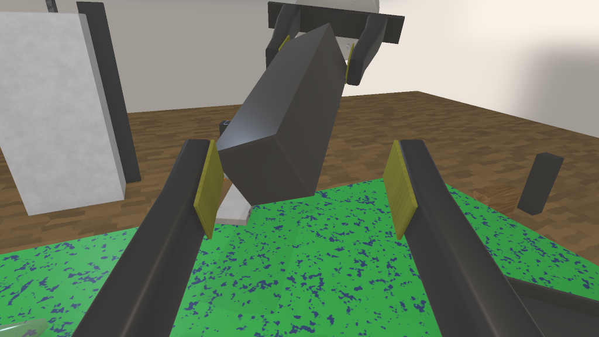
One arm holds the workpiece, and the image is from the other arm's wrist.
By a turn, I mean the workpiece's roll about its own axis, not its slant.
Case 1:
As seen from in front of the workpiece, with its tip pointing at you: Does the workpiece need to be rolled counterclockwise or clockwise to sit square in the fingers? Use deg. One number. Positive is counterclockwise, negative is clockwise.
-29
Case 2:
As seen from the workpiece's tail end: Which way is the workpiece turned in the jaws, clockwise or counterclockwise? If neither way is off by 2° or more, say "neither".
Clockwise
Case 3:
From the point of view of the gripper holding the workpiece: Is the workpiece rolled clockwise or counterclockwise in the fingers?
Clockwise
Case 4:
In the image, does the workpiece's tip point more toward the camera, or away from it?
Toward
